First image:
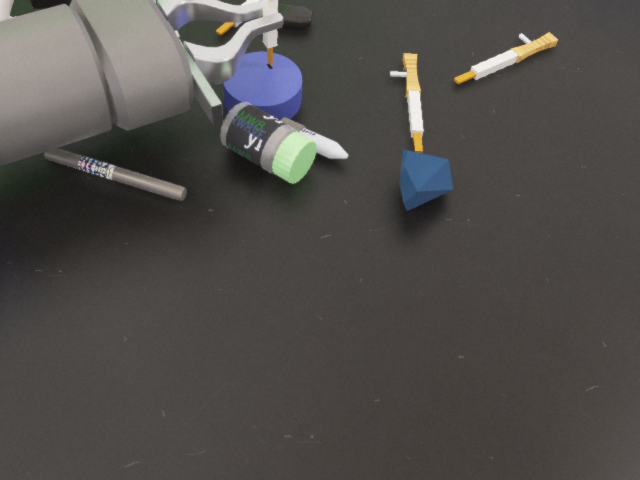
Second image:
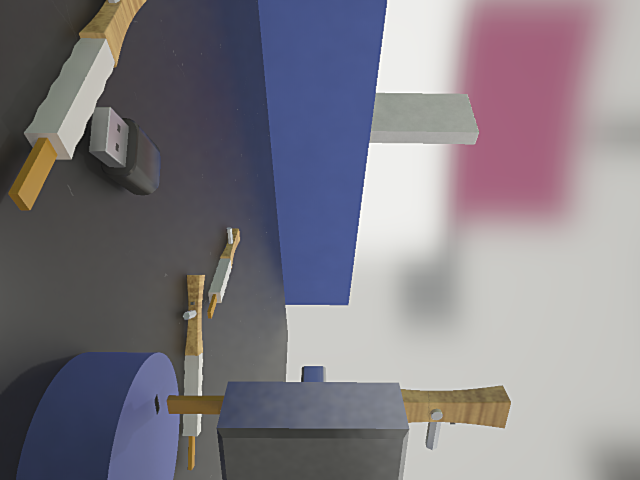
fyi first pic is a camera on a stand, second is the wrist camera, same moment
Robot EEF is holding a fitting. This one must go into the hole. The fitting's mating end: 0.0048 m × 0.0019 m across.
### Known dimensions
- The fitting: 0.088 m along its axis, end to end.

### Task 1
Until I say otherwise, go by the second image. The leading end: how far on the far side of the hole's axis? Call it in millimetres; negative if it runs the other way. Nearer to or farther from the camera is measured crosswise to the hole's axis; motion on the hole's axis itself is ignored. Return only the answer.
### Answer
0.0
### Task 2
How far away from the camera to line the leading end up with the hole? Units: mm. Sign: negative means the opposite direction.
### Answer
0.0
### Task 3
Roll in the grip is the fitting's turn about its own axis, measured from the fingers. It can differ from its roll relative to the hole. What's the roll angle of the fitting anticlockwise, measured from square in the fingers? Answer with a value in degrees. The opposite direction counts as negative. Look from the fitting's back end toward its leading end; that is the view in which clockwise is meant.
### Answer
0.0
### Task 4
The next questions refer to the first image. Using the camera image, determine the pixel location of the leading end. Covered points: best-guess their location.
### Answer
x=269, y=62
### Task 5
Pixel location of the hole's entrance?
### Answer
x=269, y=66
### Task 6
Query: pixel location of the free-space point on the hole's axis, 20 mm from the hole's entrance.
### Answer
x=270, y=41
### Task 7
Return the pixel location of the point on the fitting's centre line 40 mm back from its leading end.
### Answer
x=270, y=11
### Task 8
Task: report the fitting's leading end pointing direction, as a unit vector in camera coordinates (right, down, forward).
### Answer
[-0.06, 0.59, 0.81]
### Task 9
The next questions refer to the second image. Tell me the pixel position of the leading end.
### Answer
x=168, y=404
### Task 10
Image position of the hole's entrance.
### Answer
x=157, y=404
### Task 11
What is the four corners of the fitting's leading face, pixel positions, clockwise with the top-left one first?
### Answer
x=168, y=394, x=170, y=408, x=168, y=414, x=166, y=400
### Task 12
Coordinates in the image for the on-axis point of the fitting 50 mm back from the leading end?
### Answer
x=359, y=405
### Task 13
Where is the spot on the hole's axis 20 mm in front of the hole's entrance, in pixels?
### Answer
x=233, y=405
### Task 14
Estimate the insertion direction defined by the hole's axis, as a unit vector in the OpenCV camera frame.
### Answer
[-1.00, -0.01, -0.01]
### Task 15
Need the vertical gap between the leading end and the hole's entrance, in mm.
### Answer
3.0 mm
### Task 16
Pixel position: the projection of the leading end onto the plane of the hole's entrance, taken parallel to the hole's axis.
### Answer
x=157, y=404
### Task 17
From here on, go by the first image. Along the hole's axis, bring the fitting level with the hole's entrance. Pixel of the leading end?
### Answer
x=269, y=66
